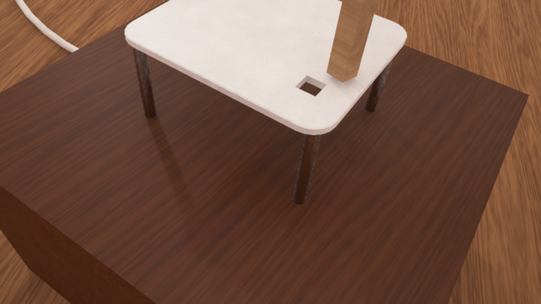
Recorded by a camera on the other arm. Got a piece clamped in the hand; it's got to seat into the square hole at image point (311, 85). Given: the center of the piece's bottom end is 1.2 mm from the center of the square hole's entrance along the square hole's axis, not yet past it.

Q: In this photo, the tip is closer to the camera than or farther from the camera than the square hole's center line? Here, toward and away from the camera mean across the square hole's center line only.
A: Farther
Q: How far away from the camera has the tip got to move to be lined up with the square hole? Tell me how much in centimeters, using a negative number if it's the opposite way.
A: -0.77
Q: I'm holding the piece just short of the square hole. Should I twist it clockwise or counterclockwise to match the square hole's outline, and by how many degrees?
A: Counterclockwise, 15.4 degrees.
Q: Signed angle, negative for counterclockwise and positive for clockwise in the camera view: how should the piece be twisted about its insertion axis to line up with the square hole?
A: -15.4°
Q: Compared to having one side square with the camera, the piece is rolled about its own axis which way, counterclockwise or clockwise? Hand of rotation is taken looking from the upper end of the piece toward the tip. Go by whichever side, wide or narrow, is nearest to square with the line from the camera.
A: Clockwise
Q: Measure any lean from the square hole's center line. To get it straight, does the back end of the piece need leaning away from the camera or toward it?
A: Toward the camera
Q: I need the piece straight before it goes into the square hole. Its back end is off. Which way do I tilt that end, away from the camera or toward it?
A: Toward the camera.
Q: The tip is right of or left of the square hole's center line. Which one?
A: Right
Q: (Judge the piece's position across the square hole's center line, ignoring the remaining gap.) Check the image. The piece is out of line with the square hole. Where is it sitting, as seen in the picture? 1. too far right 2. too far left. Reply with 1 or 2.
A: 1
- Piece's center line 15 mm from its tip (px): (351, 33)
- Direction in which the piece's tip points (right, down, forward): [-0.11, 0.75, 0.66]
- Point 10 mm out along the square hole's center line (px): (315, 61)
